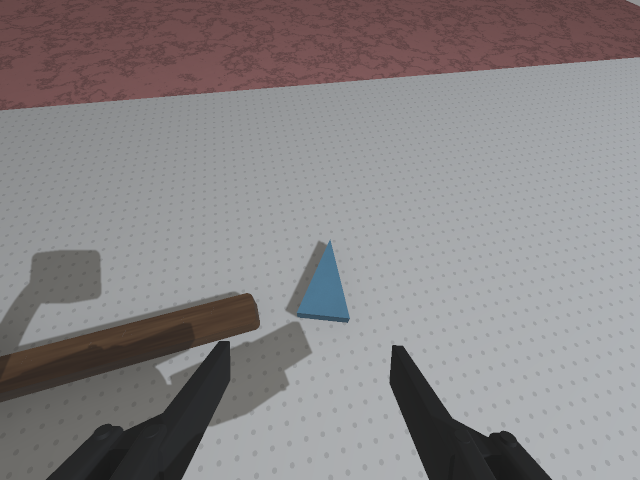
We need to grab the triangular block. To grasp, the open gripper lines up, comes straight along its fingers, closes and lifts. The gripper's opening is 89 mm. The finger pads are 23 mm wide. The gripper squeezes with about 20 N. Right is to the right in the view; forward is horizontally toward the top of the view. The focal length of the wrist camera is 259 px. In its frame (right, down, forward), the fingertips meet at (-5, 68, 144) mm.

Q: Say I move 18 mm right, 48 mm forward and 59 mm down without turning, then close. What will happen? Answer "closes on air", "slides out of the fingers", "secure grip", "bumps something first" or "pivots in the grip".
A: secure grip

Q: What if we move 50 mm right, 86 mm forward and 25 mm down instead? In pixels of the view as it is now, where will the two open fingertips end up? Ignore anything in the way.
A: (319, 249) and (427, 253)

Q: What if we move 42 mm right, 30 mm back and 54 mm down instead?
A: (306, 421) and (438, 424)

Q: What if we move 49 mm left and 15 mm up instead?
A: (122, 356) and (301, 360)

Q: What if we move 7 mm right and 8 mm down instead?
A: (246, 362) and (399, 366)

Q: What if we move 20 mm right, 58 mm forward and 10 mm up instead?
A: (274, 260) and (412, 264)

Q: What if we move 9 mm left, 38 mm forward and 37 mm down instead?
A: (239, 311) and (358, 314)

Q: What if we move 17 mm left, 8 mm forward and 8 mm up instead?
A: (197, 343) and (362, 347)

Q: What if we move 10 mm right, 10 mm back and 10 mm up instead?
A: (241, 380) and (417, 384)
